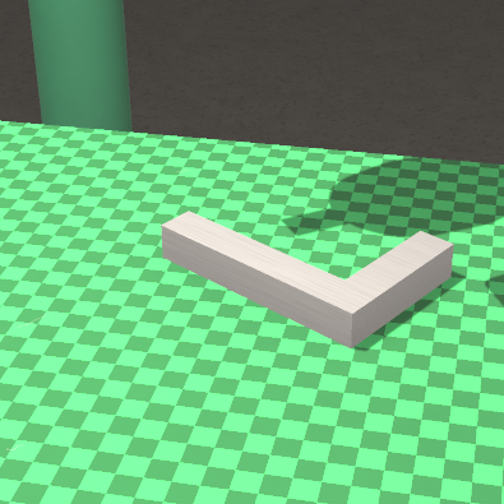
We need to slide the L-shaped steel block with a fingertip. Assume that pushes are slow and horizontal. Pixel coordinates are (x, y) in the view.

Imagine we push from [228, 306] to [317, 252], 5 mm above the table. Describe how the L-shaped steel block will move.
It slides, and turns clockwise by about 40° (seen from above).

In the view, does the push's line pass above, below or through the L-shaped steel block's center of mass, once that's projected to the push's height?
Above it

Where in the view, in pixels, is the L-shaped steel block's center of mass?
[309, 276]
